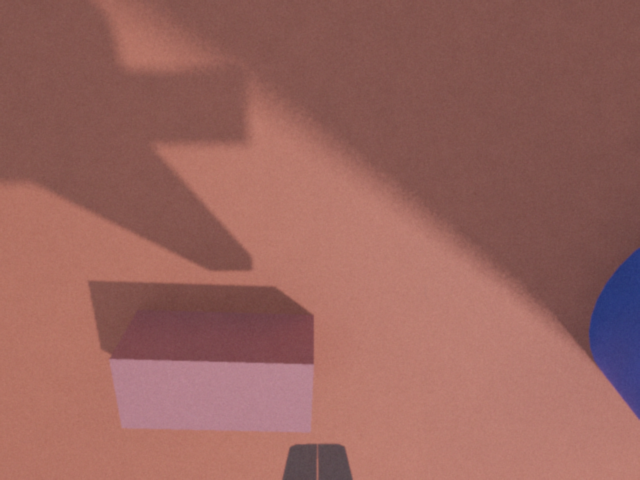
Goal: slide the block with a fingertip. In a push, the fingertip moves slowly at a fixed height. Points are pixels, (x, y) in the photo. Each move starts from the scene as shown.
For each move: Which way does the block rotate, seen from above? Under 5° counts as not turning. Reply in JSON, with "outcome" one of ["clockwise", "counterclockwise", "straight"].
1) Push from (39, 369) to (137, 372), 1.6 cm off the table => {"outcome": "straight"}
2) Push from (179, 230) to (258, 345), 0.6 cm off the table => {"outcome": "clockwise"}
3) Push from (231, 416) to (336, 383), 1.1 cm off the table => {"outcome": "counterclockwise"}
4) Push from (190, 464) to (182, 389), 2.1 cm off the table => {"outcome": "clockwise"}
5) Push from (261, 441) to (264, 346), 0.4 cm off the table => {"outcome": "counterclockwise"}
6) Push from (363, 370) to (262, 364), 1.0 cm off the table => {"outcome": "straight"}
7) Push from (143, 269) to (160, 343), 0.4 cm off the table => {"outcome": "counterclockwise"}
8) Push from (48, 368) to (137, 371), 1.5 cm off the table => {"outcome": "straight"}
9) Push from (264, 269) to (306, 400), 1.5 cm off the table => {"outcome": "clockwise"}
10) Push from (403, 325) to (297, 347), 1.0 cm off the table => {"outcome": "straight"}
